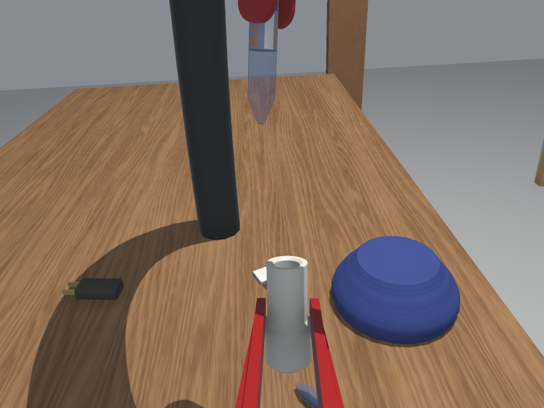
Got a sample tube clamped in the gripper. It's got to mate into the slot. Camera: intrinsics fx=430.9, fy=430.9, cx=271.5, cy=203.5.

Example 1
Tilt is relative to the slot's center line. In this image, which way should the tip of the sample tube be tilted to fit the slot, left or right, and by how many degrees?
Right, 3 degrees
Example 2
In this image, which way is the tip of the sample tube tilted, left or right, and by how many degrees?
Left, 3 degrees
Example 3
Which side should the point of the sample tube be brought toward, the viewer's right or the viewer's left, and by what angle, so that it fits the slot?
The viewer's right, 3°
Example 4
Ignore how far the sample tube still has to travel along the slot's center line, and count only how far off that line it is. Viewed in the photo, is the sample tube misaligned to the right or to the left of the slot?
Left
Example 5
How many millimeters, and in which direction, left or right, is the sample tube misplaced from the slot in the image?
11 mm, left
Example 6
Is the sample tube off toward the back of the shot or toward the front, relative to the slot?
Toward the front
